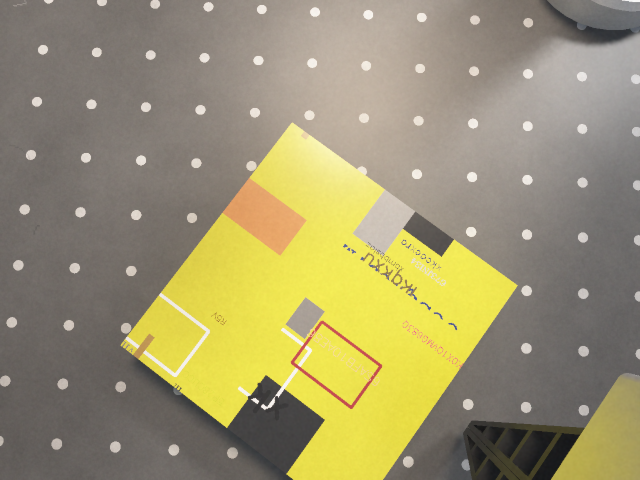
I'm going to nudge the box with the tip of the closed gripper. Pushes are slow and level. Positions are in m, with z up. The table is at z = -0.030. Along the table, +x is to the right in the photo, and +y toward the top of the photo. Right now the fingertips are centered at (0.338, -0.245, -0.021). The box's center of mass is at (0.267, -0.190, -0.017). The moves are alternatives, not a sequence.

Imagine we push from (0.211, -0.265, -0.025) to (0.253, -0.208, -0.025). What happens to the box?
It slides along with almost no turn.

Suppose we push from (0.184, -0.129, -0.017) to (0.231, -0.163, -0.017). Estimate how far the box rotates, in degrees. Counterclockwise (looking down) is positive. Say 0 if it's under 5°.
0

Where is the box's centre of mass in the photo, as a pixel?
(320, 313)

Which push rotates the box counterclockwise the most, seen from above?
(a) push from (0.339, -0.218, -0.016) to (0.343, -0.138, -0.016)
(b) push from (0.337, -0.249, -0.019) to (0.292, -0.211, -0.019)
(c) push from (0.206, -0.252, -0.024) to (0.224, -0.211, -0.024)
(a)

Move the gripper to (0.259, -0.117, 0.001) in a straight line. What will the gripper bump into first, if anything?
The box

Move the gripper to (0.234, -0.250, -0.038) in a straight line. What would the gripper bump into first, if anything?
The box

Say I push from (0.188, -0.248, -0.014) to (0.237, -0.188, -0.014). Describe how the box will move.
It slides, and turns clockwise by about 15° (seen from above).

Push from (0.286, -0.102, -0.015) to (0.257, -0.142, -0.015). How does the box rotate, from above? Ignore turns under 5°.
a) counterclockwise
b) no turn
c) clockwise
a

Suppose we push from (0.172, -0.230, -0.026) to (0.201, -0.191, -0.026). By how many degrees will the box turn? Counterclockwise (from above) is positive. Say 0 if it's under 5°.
-13

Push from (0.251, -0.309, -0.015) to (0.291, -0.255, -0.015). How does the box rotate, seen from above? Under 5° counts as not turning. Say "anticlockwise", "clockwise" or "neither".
anticlockwise

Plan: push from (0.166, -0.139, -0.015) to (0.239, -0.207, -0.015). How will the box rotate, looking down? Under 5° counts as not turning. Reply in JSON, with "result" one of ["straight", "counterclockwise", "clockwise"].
{"result": "counterclockwise"}

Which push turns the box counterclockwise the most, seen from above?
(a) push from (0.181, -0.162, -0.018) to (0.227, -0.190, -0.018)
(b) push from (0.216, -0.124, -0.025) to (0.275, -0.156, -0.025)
(a)
